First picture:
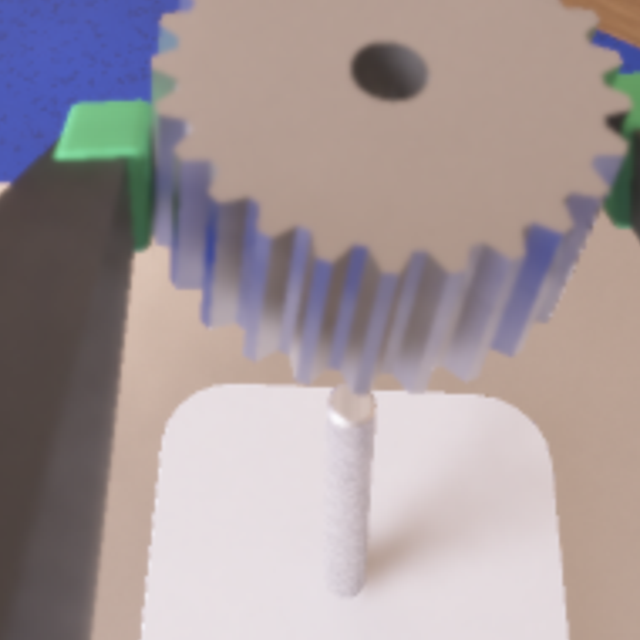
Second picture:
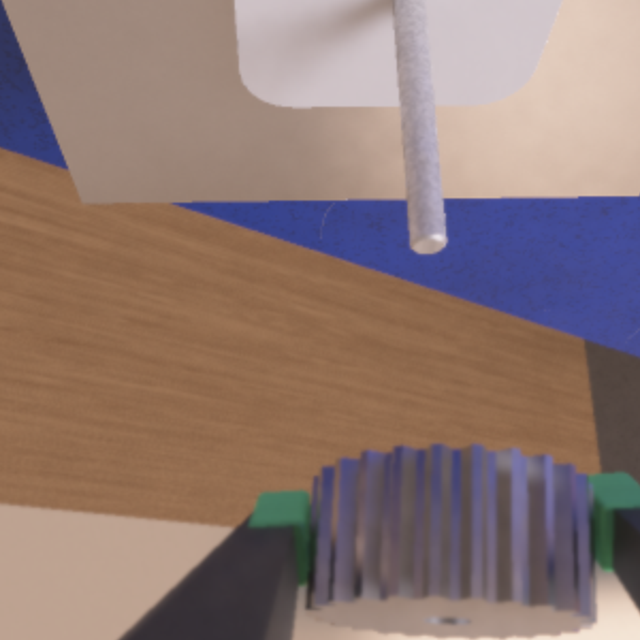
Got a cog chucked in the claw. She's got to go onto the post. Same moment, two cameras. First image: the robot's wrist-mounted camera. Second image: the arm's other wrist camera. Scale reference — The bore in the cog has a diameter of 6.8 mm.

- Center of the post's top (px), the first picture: [351, 402]
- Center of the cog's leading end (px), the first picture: [361, 203]
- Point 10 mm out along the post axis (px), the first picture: [353, 358]
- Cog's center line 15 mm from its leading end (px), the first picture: [382, 104]
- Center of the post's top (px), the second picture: [428, 246]
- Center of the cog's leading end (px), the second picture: [449, 488]
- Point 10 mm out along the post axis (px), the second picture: [433, 302]
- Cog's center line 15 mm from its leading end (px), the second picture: [447, 589]
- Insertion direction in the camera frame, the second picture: [-0.04, -0.96, 0.27]
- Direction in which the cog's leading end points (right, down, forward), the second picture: [0.06, -0.95, 0.30]
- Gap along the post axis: 41.0 mm
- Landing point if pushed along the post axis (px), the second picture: [429, 241]
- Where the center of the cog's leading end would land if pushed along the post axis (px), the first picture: [352, 415]
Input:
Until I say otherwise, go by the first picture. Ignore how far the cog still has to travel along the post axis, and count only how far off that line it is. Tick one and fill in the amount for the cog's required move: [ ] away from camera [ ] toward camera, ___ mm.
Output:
Away from camera, 1.7 mm
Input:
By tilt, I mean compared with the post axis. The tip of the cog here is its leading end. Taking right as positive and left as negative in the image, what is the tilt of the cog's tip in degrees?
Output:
-5.6°
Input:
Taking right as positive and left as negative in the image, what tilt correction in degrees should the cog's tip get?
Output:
5.6°
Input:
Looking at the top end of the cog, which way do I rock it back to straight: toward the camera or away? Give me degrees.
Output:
Away from the camera, 1.6°
